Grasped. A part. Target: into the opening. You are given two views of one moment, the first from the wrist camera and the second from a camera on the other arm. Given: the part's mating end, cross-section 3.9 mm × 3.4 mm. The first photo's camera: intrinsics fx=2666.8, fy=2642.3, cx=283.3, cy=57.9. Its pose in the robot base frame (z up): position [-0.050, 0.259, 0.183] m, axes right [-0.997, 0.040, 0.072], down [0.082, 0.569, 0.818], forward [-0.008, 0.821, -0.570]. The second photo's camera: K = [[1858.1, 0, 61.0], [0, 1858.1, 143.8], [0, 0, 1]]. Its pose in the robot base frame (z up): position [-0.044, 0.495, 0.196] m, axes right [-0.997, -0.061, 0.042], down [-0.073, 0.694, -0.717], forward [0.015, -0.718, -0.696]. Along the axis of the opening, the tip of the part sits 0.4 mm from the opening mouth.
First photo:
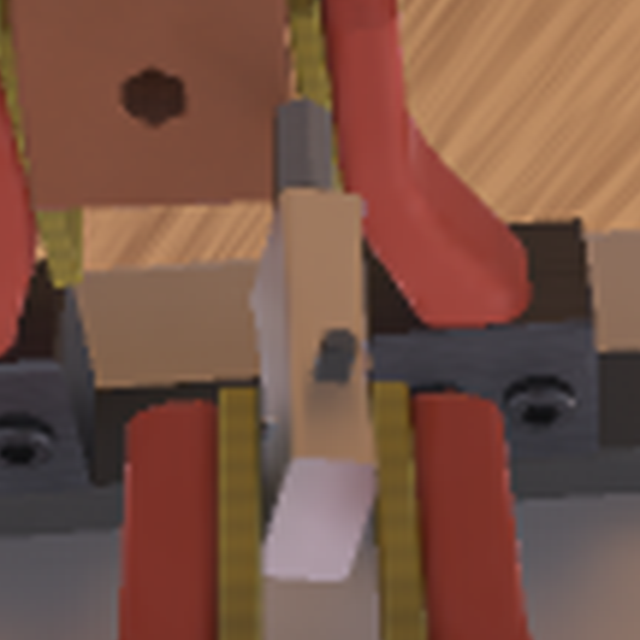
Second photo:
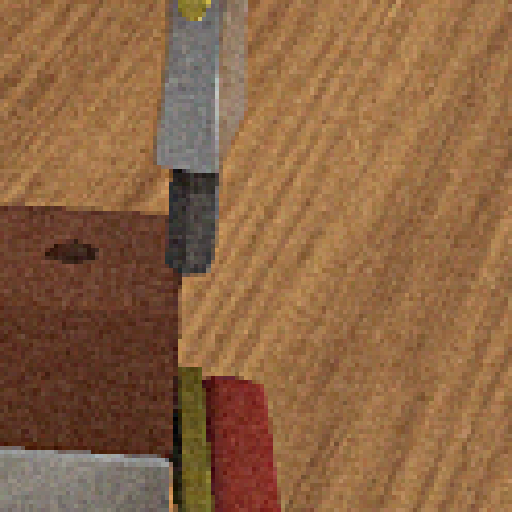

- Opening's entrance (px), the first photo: (153, 97)
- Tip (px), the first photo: (300, 118)
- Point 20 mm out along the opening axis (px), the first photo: (144, 295)
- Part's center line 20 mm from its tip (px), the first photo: (311, 358)
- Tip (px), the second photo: (190, 262)
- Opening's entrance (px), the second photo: (71, 252)
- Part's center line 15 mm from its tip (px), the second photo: (201, 91)
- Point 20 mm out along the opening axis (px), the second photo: (79, 5)
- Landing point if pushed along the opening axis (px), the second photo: (189, 267)
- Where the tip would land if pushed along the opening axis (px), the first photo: (300, 114)
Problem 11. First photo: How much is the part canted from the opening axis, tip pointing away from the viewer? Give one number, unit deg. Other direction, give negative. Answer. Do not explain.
-9
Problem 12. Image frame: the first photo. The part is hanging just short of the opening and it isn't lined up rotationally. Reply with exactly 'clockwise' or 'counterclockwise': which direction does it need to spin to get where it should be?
counterclockwise
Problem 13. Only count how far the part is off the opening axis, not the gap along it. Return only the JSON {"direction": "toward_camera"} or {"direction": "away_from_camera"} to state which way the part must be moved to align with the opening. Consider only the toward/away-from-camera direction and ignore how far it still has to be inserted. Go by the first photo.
{"direction": "toward_camera"}
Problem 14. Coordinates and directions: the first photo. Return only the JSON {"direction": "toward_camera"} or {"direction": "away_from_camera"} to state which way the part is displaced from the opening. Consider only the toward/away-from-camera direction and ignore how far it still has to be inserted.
{"direction": "away_from_camera"}
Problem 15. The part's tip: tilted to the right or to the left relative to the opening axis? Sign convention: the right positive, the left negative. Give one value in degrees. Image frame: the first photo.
-1
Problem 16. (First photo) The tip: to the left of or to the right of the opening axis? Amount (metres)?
0.0092 m right
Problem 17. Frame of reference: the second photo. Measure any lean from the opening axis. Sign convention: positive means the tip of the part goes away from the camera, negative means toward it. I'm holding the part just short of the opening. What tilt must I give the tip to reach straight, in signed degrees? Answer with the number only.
-9
